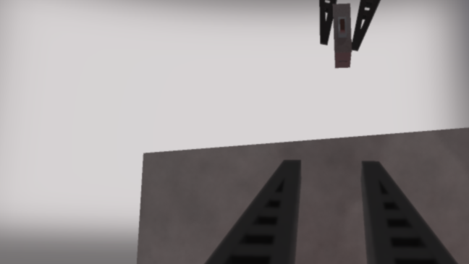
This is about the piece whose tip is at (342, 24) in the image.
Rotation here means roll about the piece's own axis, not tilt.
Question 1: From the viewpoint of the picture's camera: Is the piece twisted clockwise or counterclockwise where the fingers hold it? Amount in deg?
counterclockwise, 13 degrees
